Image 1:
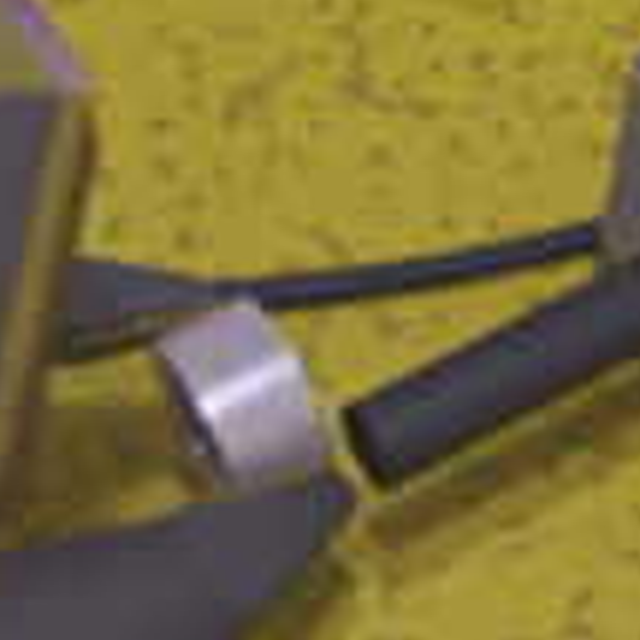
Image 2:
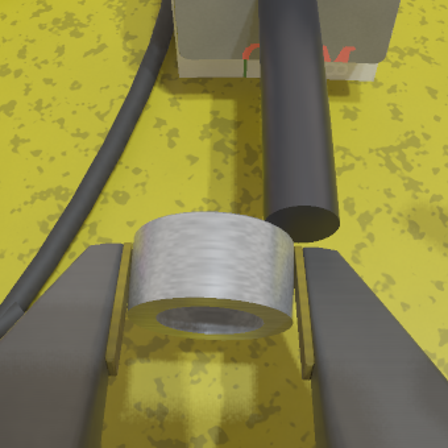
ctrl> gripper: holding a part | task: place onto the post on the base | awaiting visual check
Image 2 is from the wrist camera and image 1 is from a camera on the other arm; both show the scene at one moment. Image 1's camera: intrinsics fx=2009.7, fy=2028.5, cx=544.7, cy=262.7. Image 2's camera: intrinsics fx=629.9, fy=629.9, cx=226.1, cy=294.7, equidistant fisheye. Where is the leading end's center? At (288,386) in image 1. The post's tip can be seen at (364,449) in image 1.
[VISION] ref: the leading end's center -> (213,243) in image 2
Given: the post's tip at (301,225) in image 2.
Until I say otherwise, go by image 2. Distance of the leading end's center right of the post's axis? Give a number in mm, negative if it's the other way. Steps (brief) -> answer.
Leading end at (213,243), post at (301,225)
Gap along the axis ≈ 2.8 mm
Pushed straight on, it lands at (214,230)
Its miss has a component of 87.8 px left
Scale that way ≈ 5.64 px/mm
Offset = 87.8 / 5.64 = 15.6 mm
Answer: -15.6
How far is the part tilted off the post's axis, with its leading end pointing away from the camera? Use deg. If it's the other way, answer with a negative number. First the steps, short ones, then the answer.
Leading end at (213,243)
10 mm back along its center line: (211,298)
If it were straight, that would be at (212,296)
The difference has a component of 2.5 px away from the camera
At about 2.32 px/mm, that's 2.5 / 2.32 = 1.1 mm
Its tail end leans asin(1.1 / 10) = 6° that way, so its leading end points toward the camera
Answer: -6
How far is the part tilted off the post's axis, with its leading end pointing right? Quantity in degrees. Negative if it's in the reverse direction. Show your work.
Leading end at (213,243)
10 mm back along its center line: (211,298)
If it were straight, that would be at (212,296)
The difference has a component of 2.0 px left
At about 5.84 px/mm, that's 2.0 / 5.84 = 0.3 mm
Its tail end leans asin(0.3 / 10) = 2° that way, so its leading end points right
Answer: 2
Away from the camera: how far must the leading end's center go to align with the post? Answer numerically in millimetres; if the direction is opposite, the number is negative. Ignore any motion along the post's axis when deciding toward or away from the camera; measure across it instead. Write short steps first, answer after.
Image 2: leading end at (213,243), post at (301,225)
Image 1: leading end at (288,386), post at (364,449)
Let g be the gap along the axis, d the offset away from image 2's camera, and s the offset to the right in image 2
s ≈ -15.6 mm
In image 2 it looks 2.5 mm out along the axis: 0.87 g + 0.49 d + 0.04 s = 2.5
In image 1 it looks -12.7 mm across the axis (down is positive): 0.51 d + 0.86 s = -12.7
Solving: g = 2.8 mm, d = 1.4 mm
Answer: -1.4
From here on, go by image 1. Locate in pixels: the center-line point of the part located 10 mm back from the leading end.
(224,420)
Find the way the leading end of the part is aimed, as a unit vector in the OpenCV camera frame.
[0.83, -0.45, 0.33]
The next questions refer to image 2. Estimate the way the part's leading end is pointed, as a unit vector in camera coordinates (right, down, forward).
[0.04, -0.96, 0.29]
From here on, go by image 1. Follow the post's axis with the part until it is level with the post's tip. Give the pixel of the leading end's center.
(305,378)
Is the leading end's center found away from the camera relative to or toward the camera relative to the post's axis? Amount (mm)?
away, 9.4 mm
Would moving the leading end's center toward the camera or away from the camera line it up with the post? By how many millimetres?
toward, 9.4 mm
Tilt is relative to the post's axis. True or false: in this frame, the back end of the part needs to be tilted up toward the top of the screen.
True
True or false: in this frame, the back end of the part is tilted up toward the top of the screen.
False
